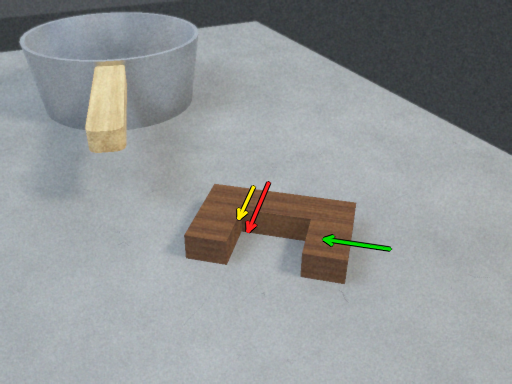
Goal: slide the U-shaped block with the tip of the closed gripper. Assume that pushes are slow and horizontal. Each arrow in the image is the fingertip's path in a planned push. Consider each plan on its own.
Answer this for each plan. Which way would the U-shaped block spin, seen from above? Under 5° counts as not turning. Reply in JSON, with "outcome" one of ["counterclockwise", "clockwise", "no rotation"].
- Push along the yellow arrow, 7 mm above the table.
{"outcome": "counterclockwise"}
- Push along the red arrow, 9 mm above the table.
{"outcome": "counterclockwise"}
